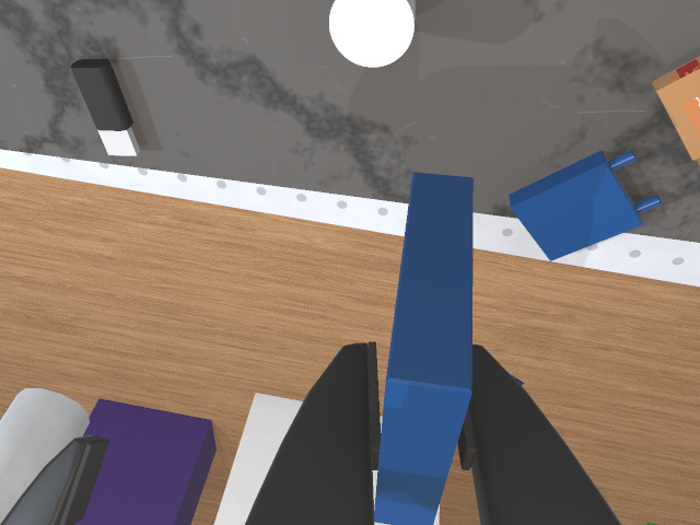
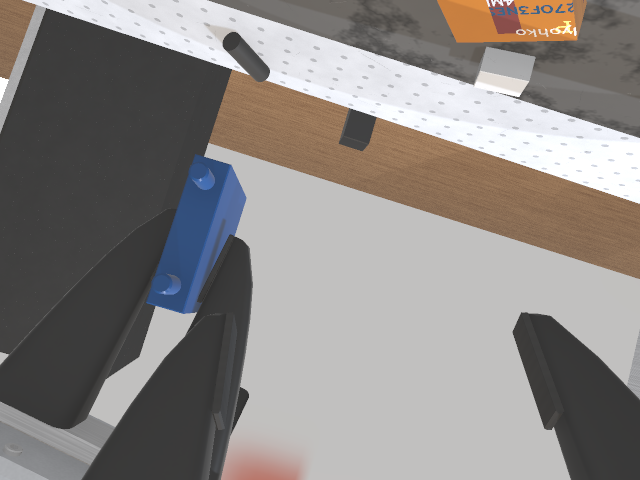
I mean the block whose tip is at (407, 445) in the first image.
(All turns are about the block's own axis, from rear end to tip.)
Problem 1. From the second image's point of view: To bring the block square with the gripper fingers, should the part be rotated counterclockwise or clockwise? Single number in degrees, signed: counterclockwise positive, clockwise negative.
-9
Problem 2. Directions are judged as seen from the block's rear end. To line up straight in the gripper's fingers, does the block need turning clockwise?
No
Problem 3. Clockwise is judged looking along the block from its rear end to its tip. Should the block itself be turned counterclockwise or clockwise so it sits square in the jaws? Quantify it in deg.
Counterclockwise, 9 degrees
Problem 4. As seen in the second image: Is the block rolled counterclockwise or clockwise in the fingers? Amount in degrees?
Counterclockwise, 9 degrees
